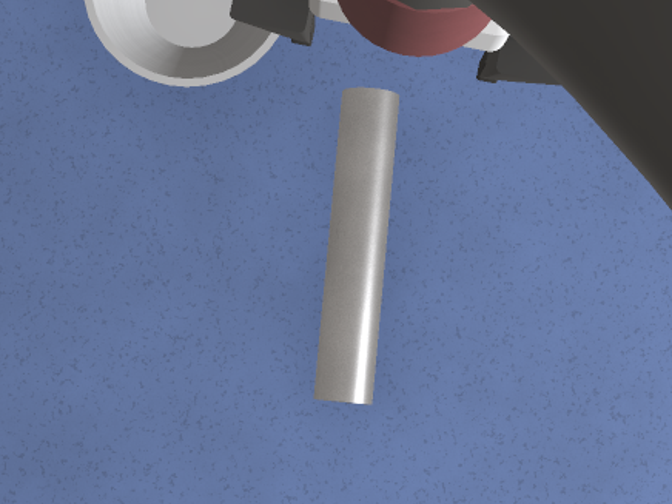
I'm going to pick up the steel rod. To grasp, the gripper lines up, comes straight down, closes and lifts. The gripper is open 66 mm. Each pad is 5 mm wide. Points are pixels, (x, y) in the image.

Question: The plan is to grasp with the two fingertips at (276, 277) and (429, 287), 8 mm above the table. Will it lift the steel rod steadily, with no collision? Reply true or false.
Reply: true
